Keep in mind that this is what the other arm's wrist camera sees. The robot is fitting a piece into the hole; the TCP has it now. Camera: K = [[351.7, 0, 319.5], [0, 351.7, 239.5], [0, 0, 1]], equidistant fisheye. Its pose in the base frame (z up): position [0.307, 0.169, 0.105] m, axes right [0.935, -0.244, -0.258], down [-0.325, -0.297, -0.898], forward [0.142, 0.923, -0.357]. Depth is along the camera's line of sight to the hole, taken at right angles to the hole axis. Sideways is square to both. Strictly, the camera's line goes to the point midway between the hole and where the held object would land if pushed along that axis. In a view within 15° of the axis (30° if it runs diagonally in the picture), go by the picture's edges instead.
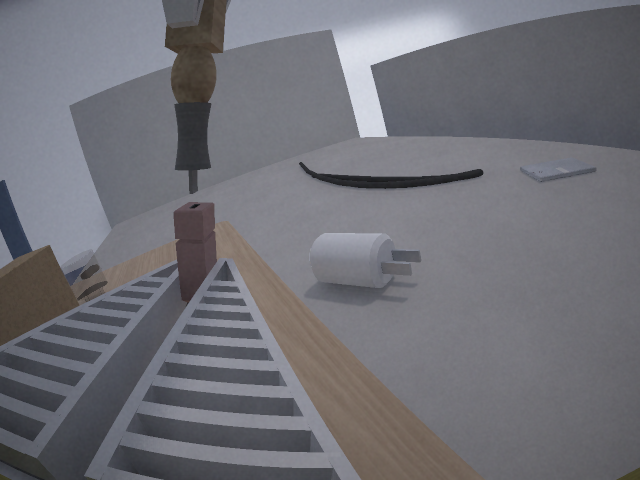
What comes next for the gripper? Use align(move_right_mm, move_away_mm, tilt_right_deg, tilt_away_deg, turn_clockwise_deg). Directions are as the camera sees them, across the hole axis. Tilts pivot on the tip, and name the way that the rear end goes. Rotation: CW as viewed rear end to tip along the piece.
align(0.1, 0.0, 0, 0, 0)
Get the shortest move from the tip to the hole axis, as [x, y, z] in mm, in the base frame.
[0.1, 0.0, 0.0]
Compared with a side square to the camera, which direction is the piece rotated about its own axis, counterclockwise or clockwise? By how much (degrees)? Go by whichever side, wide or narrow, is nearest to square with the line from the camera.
Can't tell exactly from this view: probably between 24.0 degrees clockwise and 6.0 degrees counterclockwise. I'd look again from closer, or from another side.
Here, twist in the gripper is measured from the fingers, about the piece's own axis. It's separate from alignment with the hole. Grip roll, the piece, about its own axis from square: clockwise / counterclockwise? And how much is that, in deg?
Hard to tell from this view: somewhere between 24.0 degrees clockwise and 5.0 degrees counterclockwise. A closer look or another angle would help.
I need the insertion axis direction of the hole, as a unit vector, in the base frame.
[-0.31, 0.00, -0.95]
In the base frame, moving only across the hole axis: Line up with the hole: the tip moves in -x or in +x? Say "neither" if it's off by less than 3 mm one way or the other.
neither
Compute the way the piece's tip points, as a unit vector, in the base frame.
[-0.30, 0.00, -0.95]
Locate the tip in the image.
(193, 192)
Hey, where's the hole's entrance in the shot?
(194, 206)
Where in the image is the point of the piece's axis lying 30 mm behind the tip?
(194, 67)
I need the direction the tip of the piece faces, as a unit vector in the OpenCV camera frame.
[-0.04, 0.95, 0.30]
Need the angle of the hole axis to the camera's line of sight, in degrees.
78.4 degrees
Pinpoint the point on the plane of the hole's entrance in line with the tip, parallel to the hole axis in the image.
(194, 206)
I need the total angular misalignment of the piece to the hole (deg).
0.3 degrees
